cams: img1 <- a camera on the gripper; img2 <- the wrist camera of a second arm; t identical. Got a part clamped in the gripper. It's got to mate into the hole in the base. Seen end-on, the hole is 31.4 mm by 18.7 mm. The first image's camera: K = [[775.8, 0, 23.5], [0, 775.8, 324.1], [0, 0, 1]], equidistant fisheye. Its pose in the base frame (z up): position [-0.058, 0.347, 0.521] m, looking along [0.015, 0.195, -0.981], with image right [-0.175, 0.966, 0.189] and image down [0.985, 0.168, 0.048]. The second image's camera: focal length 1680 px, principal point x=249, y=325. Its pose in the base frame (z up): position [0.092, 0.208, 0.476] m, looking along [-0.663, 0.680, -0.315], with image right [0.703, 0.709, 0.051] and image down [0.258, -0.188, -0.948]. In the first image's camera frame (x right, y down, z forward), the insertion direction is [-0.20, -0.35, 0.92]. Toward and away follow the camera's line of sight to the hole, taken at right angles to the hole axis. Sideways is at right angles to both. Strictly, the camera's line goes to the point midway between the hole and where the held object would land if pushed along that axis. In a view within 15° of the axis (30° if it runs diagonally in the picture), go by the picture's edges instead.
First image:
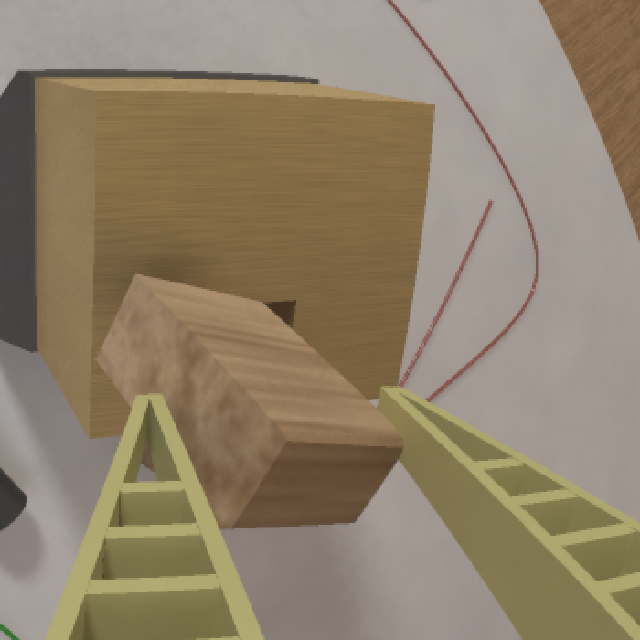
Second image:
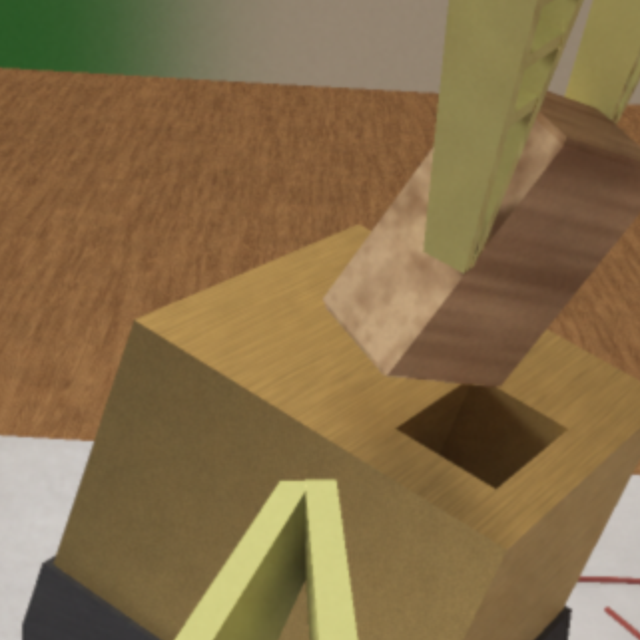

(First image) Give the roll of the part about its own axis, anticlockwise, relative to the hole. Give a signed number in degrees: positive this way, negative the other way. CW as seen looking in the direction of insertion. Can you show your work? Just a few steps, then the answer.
Across its leading end, its midline runs from x=162, y=361 to x=198, y=290
Matched to the hole, that would run from x=173, y=361 to x=186, y=290
So it's rolled about 19° clockwise
Final answer: -19

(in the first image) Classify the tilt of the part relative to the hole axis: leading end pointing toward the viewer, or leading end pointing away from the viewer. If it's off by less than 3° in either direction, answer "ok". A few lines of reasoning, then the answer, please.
If it were straight, the part would be seen about 31° from end-on
It's seen about 45° from end-on
Its back end leans 45 - 31 = 14° away from the viewer, so its leading end points toward the viewer
Final answer: Toward

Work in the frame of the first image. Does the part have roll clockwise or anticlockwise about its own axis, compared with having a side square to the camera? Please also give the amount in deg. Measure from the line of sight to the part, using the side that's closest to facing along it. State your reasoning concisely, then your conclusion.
Across its leading end, its midline runs from x=162, y=361 to x=198, y=290
Square to the camera, that would run from x=149, y=355 to x=210, y=297
So it's rolled about 28° anticlockwise
Final answer: 28° anticlockwise

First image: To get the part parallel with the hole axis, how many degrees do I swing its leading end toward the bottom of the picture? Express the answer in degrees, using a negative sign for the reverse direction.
3

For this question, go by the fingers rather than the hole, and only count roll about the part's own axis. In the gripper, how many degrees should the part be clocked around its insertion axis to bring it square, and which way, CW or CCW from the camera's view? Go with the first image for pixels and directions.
22° CCW

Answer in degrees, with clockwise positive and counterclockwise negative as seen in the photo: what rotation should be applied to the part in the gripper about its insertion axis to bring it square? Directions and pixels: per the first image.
-22°

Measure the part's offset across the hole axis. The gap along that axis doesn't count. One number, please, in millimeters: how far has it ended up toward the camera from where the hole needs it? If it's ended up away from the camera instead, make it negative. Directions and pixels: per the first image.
+20.7 mm

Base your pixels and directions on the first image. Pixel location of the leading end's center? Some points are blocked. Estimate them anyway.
x=180, y=326

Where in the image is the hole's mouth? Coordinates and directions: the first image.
x=227, y=347

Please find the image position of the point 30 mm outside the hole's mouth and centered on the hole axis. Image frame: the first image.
x=298, y=411

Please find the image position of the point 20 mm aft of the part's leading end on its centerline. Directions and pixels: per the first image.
x=239, y=391

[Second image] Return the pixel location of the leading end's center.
x=410, y=348

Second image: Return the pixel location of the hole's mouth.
x=484, y=428

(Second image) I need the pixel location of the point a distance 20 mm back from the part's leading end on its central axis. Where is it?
x=486, y=248

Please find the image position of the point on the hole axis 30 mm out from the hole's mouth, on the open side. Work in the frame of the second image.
x=556, y=272

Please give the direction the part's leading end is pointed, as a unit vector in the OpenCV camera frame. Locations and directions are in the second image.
[-0.53, 0.75, 0.39]

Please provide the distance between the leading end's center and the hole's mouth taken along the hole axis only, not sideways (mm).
14.4

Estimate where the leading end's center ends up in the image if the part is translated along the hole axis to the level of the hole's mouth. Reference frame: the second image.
x=378, y=424

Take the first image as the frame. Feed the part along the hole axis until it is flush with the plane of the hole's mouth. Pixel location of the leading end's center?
x=152, y=301

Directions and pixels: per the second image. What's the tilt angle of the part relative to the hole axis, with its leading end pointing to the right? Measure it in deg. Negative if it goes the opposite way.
-13

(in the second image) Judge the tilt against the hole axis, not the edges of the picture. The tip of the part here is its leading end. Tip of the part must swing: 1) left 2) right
2

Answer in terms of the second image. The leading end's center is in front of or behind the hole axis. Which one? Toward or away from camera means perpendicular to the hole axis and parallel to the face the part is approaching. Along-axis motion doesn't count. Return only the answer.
In front

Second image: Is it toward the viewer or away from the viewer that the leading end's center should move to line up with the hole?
Away

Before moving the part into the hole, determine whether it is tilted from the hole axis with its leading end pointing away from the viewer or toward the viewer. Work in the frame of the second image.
Toward

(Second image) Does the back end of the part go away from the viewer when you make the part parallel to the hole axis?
No
